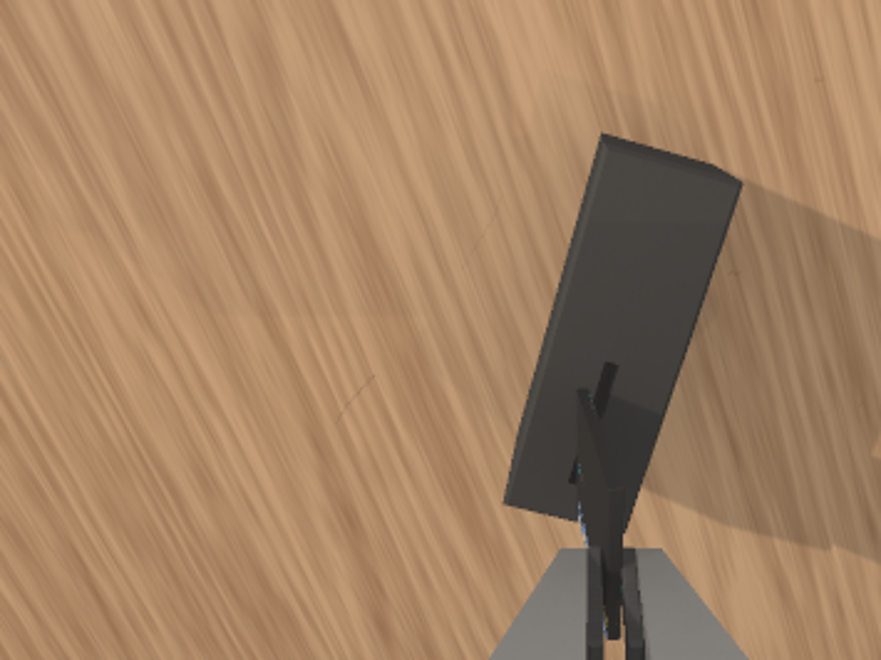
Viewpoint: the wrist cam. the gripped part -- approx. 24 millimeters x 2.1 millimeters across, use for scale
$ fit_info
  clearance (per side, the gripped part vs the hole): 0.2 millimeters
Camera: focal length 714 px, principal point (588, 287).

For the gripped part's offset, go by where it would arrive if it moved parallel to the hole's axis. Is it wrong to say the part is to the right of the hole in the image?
Yes

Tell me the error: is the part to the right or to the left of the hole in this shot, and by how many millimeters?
To the left, 1.9 millimeters

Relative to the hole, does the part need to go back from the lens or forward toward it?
Forward toward the lens, 4.2 mm.

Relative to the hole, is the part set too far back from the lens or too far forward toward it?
Too far back from the lens, 4.2 mm.

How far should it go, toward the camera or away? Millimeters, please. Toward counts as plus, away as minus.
+4.2 mm

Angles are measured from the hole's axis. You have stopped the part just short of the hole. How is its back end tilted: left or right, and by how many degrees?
Right, 8°

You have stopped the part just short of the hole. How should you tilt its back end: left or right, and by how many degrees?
Left, 8°

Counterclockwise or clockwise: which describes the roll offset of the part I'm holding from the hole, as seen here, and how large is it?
Counterclockwise, 16°.

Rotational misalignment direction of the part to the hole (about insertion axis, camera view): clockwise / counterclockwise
counterclockwise
